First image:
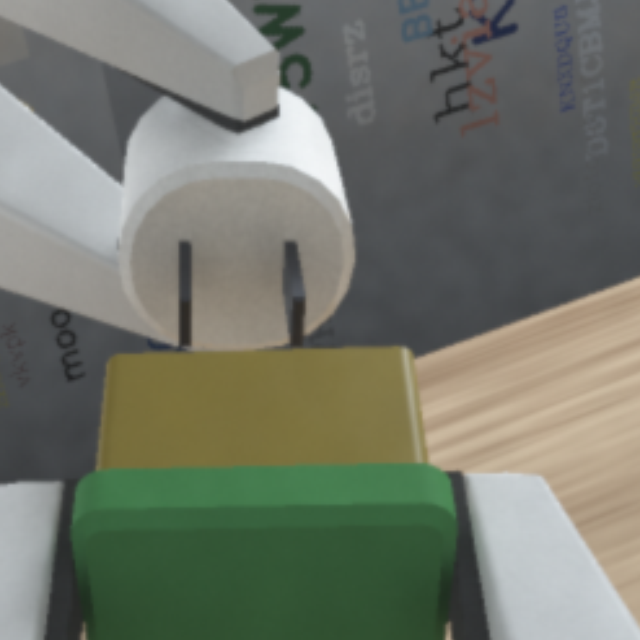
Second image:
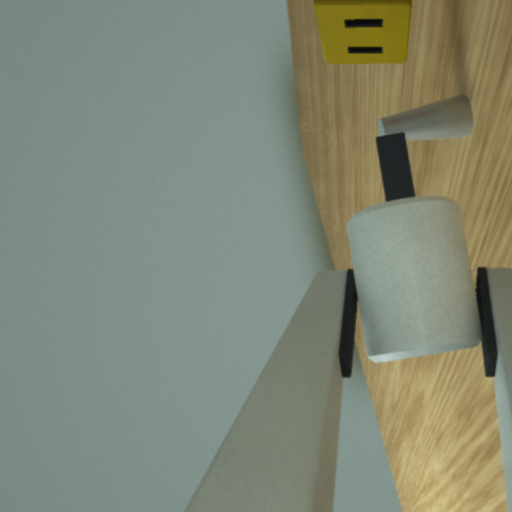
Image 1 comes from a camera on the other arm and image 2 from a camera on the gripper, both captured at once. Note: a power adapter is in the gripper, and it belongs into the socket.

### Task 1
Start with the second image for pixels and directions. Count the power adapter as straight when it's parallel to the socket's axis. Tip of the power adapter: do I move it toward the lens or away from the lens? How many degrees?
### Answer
Toward the lens, 2°
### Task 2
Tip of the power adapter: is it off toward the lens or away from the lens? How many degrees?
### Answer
Away from the lens, 2°
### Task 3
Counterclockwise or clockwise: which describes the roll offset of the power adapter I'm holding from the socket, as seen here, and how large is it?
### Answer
Counterclockwise, 3°.
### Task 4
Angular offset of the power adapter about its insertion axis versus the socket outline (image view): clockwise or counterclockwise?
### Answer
counterclockwise
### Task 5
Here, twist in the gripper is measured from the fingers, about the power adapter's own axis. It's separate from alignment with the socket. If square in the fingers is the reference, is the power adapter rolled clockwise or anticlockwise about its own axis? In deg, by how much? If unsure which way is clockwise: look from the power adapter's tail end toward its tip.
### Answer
0°
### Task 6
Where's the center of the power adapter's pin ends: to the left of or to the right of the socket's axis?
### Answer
right
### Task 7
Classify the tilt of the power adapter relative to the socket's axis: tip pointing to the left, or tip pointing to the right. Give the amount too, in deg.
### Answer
left, 9°
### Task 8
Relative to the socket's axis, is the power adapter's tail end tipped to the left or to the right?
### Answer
right
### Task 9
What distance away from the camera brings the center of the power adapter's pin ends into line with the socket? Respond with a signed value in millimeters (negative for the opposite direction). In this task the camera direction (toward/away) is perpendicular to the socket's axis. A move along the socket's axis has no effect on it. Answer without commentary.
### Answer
1.9
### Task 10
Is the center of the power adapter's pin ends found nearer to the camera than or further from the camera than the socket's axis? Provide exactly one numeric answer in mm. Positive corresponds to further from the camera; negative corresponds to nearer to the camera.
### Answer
-1.9
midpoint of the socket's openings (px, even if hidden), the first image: (260, 432)
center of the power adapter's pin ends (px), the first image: (241, 324)
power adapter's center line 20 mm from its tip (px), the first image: (235, 249)
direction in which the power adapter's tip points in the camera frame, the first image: [-0.01, 0.56, -0.83]
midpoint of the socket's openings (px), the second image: (364, 37)
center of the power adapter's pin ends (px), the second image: (391, 144)
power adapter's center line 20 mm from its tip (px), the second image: (405, 231)
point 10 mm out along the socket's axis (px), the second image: (364, 79)
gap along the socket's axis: 25.8 mm
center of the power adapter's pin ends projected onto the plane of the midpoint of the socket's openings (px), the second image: (390, 33)
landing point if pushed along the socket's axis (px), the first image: (242, 478)
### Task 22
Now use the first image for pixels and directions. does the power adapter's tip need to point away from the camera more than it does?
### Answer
yes
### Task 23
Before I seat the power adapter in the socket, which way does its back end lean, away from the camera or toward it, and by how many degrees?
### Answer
Away from the camera, by 9 degrees.
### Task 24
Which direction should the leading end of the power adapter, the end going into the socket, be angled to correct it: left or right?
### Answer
left
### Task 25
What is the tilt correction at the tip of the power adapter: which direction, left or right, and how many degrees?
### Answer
Left, 2°
